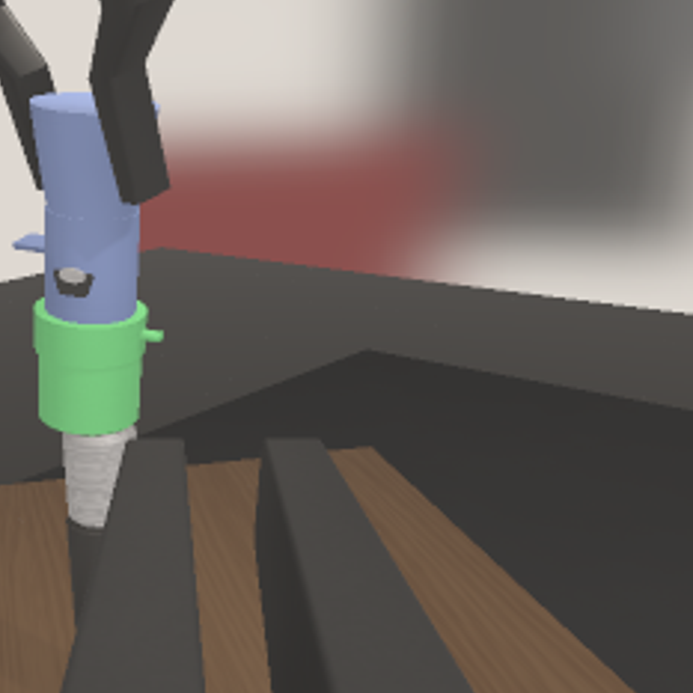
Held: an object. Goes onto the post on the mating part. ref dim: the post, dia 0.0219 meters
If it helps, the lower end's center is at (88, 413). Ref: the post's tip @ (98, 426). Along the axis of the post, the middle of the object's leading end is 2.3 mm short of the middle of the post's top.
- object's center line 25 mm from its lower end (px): (90, 334)
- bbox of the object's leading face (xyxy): [38, 392, 138, 435]
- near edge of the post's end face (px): (99, 436)
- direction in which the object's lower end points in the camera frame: [-0.05, 0.86, 0.51]
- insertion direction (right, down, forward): [0.05, 0.91, 0.41]
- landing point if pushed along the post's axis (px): (89, 420)
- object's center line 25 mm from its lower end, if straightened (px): (82, 331)
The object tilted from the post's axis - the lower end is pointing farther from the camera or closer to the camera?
farther
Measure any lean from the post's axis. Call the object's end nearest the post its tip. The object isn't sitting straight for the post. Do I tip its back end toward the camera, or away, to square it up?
Away
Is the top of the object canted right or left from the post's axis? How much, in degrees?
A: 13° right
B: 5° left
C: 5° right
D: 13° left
C
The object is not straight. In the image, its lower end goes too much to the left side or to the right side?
left
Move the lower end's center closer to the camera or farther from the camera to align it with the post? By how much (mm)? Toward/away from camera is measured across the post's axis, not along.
Unclear from this view: probably between 14.0 mm closer and 2.0 mm closer. A closer look or another angle would help.
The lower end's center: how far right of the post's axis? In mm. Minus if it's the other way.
-2.6
